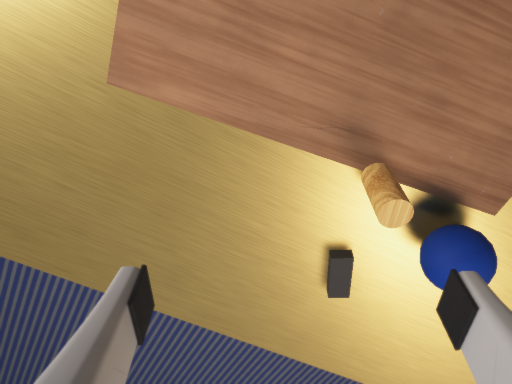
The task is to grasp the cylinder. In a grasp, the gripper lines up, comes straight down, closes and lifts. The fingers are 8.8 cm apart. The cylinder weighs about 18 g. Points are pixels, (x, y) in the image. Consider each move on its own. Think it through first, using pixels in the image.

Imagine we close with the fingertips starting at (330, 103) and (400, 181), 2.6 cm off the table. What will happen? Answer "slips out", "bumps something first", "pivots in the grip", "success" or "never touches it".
Way in: a finger hits the cylinder at (410, 203).
Answer: bumps something first

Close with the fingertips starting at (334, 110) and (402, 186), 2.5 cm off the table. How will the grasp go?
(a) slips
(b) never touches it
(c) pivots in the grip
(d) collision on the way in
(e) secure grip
Way in: a finger hits the cylinder at (413, 211).
Answer: d

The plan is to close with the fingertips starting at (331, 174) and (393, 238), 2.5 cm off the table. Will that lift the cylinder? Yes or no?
Way in: clear.
The fingers overlap it by 3.1 cm from their tips.
They only catch its edge, so the first finger pushes it aside.
Answer: No
